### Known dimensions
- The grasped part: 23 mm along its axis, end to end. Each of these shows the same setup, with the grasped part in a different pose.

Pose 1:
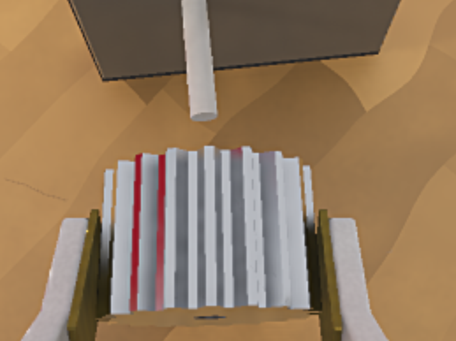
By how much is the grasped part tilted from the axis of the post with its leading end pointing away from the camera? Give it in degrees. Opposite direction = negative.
0

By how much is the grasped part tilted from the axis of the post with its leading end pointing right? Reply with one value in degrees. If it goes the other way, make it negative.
4

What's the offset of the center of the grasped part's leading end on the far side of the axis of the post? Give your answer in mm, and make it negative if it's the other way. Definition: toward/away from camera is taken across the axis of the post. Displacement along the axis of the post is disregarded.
-1.2

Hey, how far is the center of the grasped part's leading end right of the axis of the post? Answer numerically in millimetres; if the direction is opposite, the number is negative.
-0.2

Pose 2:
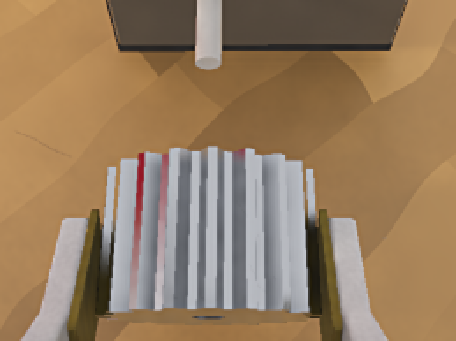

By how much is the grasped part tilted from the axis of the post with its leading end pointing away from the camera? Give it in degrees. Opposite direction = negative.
-5

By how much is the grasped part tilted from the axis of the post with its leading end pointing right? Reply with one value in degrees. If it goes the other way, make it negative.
0

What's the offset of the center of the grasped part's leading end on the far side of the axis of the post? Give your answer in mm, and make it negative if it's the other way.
0.9

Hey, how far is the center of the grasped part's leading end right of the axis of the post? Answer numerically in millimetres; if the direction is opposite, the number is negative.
0.9

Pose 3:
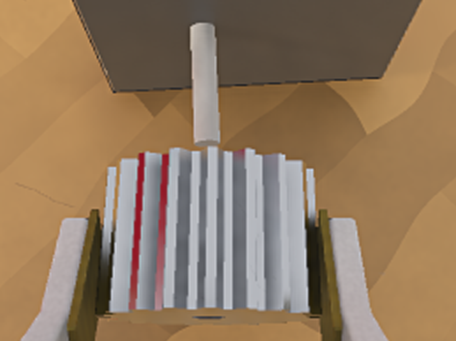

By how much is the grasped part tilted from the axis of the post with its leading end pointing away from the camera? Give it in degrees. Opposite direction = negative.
1

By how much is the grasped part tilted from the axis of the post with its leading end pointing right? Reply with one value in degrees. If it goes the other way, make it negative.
3

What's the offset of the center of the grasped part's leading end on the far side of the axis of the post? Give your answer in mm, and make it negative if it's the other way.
-9.5

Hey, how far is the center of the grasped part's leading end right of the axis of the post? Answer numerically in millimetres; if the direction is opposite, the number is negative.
0.5

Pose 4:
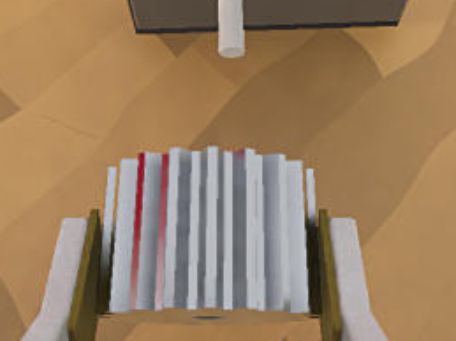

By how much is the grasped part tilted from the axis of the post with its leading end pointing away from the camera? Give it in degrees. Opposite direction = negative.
-2

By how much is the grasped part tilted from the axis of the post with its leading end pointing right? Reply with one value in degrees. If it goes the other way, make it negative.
2

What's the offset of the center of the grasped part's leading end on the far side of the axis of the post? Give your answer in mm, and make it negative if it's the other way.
-5.5

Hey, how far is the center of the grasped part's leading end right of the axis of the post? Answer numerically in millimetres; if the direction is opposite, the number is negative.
-4.6
